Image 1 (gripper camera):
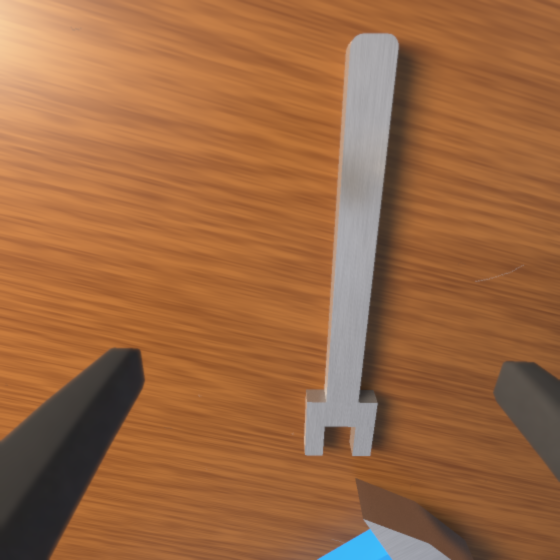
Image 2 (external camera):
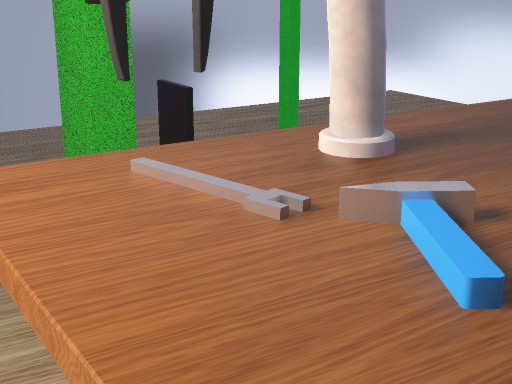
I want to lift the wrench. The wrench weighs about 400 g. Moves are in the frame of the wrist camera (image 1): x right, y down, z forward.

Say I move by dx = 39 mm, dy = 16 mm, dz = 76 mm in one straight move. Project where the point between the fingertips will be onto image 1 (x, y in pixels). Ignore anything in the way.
(390, 363)

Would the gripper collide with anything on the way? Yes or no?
No

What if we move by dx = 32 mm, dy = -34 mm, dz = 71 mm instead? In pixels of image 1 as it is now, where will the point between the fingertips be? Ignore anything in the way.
(377, 250)

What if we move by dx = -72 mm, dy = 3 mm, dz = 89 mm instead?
(147, 330)
